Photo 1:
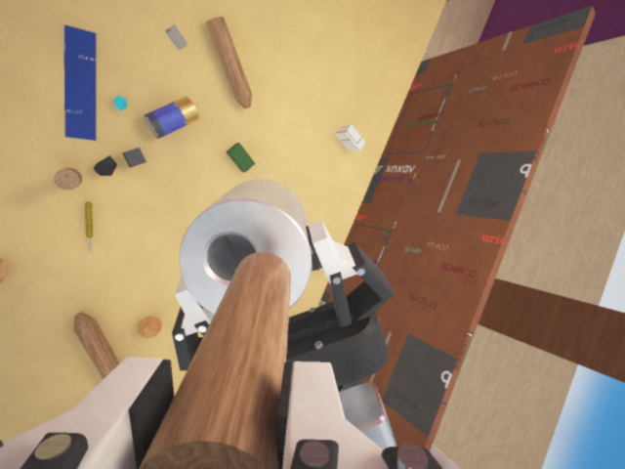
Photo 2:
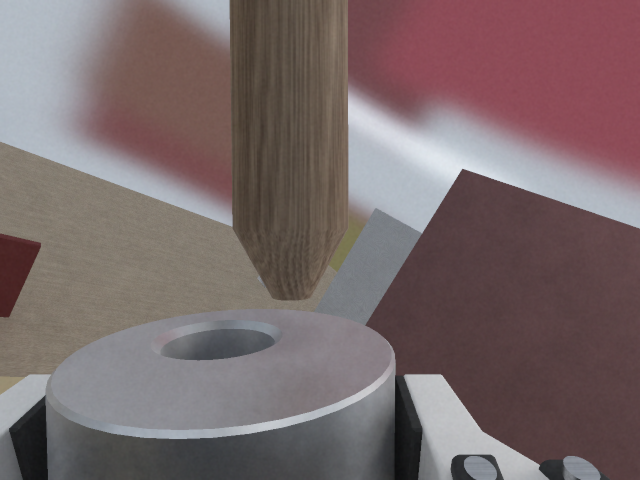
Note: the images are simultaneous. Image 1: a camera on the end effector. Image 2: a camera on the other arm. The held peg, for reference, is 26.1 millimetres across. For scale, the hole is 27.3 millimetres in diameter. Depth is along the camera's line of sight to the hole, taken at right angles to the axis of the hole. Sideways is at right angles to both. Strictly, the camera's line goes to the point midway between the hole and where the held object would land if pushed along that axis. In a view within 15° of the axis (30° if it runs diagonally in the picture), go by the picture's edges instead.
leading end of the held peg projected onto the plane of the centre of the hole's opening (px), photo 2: (291, 345)
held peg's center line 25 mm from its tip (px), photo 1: (261, 286)
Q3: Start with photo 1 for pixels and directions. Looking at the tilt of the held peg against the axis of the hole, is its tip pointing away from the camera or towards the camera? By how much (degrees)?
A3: 0.2° away
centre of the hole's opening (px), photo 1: (231, 259)
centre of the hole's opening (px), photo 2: (219, 336)
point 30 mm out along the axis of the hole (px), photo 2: (218, 216)
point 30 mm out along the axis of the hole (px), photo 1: (219, 281)
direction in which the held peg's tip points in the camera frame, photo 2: [0.01, 1.00, 0.03]
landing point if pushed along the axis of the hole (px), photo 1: (268, 258)
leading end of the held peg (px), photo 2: (291, 296)
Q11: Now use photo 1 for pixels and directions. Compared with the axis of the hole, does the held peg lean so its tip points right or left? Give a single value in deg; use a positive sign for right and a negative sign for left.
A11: 0.5
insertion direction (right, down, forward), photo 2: [0.00, 1.00, 0.04]
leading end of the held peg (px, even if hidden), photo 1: (266, 266)
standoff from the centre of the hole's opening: 0.0114 m
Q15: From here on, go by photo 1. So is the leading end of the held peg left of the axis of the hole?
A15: no
